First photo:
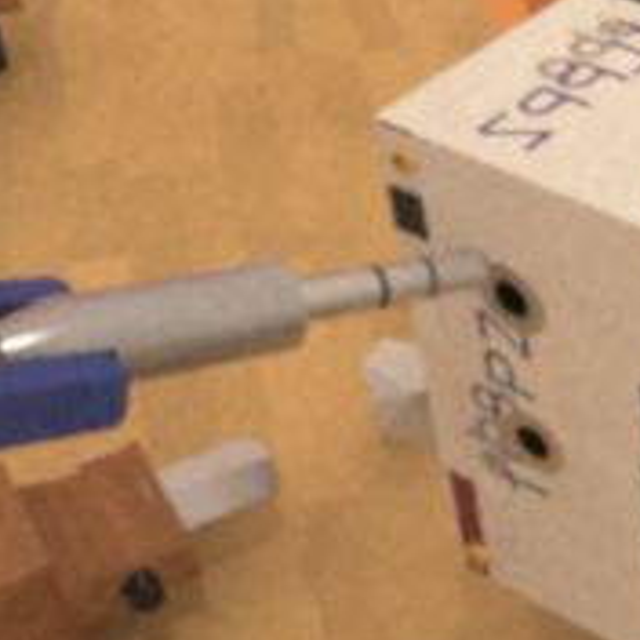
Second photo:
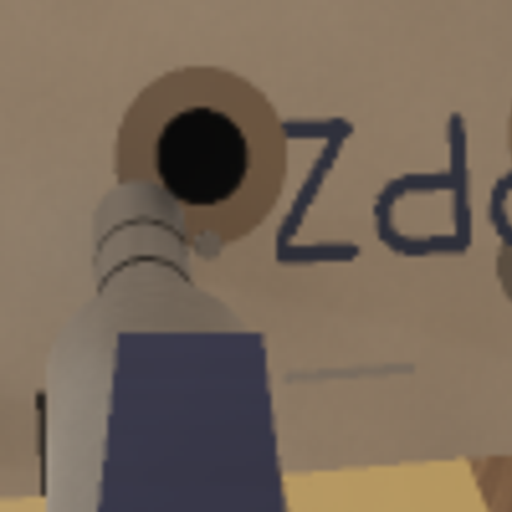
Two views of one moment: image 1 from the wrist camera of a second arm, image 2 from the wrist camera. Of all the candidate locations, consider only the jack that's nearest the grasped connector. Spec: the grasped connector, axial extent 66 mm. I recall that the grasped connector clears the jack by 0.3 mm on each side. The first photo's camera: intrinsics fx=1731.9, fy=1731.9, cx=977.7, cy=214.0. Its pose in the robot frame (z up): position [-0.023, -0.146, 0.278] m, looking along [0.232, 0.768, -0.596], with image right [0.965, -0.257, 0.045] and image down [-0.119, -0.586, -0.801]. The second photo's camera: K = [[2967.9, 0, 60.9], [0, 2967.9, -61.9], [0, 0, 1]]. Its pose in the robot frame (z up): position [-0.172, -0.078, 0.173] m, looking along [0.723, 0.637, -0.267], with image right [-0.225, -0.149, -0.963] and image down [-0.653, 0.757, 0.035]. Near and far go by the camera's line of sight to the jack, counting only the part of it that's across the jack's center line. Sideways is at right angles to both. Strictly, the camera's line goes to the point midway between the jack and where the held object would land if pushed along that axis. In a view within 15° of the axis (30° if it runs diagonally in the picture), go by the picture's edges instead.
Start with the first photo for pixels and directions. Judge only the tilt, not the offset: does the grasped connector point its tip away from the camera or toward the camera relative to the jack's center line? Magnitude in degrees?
Toward, 1°
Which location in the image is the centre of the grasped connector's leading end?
[481, 266]
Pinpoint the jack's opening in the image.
[511, 299]
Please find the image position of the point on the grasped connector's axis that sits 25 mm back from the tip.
[320, 297]
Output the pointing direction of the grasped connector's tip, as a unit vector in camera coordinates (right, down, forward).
[0.70, -0.15, 0.70]
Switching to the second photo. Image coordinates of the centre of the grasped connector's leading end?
[138, 220]
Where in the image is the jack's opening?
[201, 156]
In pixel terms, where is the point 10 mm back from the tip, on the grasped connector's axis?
[143, 268]
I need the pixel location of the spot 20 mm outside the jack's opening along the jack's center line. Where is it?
[298, 152]
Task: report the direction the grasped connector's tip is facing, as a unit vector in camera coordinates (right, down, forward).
[-0.01, -0.23, 0.97]
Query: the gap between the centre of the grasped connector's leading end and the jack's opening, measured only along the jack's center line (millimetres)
1.0 mm
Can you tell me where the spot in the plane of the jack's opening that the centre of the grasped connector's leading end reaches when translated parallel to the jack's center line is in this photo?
[134, 219]
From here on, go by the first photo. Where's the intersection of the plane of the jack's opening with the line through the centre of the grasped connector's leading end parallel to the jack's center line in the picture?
[486, 263]
